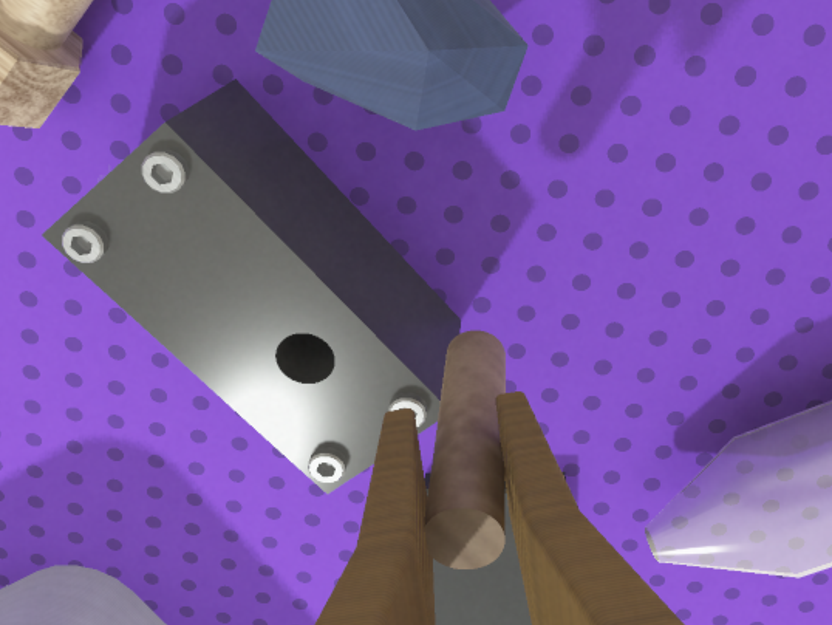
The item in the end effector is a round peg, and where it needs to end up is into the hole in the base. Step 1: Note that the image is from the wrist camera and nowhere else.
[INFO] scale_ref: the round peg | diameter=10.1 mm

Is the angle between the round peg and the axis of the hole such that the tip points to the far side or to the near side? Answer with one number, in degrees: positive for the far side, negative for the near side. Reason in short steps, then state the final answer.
Tip at (476, 355)
30 mm back along its center line: (467, 488)
If it were straight, that would be at (467, 485)
The difference has a component of 3.3 px to the far side
At about 6.04 px/mm, that's 3.3 / 6.04 = 0.5 mm
Its rear end leans asin(0.5 / 30) = 1° that way, so its tip points to the near side
Answer: -1
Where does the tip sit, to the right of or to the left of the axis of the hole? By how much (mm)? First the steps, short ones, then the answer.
Tip at (476, 355), hole at (305, 358)
Gap along the axis ≈ 1.1 mm
Pushed straight in, it lands at (476, 351)
Its miss has a component of 163.8 px right
Scale that way ≈ 5.79 px/mm
Offset = 163.8 / 5.79 = 28.3 mm
Answer: right, 28.3 mm
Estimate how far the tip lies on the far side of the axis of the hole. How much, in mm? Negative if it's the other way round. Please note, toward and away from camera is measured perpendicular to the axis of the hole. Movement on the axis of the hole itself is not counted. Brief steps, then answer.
Tip at (476, 355), hole at (305, 358)
Gap along the axis ≈ 1.1 mm
Pushed straight in, it lands at (476, 351)
Its miss has a component of 47.3 px to the near side
Scale that way ≈ 4.89 px/mm
Offset = 47.3 / 4.89 = 9.7 mm
Answer: -9.7
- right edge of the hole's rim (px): (334, 365)
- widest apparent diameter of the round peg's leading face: 59 px
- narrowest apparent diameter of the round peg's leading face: 49 px
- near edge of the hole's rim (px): (310, 334)
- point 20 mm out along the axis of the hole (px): (270, 436)
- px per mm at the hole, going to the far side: 4.8
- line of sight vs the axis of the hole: 37°
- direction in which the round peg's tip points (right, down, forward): [0.04, -0.38, 0.93]
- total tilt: 1°
